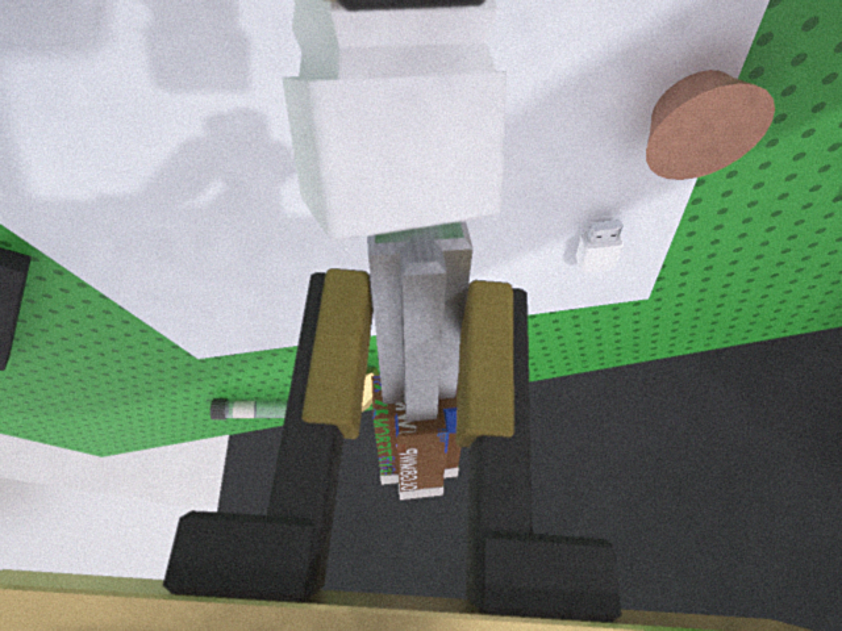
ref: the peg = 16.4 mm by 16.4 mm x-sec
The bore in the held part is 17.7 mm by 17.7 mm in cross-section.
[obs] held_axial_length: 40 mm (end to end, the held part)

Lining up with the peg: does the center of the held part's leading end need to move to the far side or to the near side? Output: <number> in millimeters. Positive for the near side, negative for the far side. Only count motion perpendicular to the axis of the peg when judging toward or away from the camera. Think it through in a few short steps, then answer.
Leading end at (393, 205), peg at (418, 231)
Gap along the axis ≈ 9.5 mm
Pushed straight on, it lands at (396, 257)
Its miss has a component of 25.5 px to the near side
Scale that way ≈ 4.37 px/mm
Offset = 25.5 / 4.37 = 5.8 mm
So: -5.8

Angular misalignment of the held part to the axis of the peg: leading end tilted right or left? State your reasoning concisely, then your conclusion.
Leading end at (393, 205)
20 mm back along its center line: (382, 32)
If it were straight, that would be at (387, 44)
The difference has a component of 7.0 px left
At about 9.28 px/mm, that's 7.0 / 9.28 = 0.8 mm
Its back end leans asin(0.8 / 20) = 2° that way, so its leading end points right
So: Right

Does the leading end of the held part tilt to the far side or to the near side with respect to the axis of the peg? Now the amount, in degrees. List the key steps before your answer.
If it were straight, the held part would be seen about 53° from end-on
It's seen about 75° from end-on
Its back end leans 75 - 53 = 22° to the far side, so its leading end points to the near side
So: 22° to the near side

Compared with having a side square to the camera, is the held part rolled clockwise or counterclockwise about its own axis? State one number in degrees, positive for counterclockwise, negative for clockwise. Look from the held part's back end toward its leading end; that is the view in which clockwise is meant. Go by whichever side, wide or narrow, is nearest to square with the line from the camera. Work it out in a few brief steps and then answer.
Across its leading end, its midline runs from (312, 216) to (467, 195)
Square to the camera, that would run from (312, 209) to (474, 200)
So it's rolled about 17° counterclockwise
So: 17

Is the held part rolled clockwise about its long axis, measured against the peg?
No

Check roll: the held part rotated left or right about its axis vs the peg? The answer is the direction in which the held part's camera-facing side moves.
Right
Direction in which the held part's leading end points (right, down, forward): [0.03, 0.88, 0.47]
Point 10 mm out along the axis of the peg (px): (419, 176)
